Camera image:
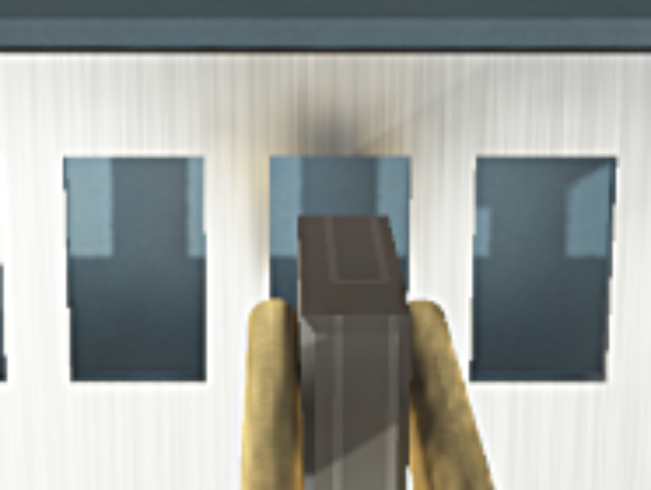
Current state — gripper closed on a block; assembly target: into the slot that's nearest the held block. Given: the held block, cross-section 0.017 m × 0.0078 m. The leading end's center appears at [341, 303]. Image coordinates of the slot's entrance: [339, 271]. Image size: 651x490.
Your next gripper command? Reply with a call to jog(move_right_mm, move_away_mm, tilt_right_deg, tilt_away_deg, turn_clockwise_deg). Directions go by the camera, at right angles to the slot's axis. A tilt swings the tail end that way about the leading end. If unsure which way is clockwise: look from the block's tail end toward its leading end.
jog(0.1, -1.0, 0, 0, 0)
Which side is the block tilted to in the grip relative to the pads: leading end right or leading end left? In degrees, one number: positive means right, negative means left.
0
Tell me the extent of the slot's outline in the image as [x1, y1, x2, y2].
[269, 156, 411, 383]
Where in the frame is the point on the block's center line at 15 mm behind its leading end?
[350, 386]
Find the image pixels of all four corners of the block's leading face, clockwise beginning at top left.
[307, 221], [376, 221], [374, 382], [307, 382]
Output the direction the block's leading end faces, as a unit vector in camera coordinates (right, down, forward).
[0.00, -0.18, 0.98]
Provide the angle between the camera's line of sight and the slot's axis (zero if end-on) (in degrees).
23
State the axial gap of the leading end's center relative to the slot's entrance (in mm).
4.6
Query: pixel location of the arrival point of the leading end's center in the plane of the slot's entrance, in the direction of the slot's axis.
[338, 281]
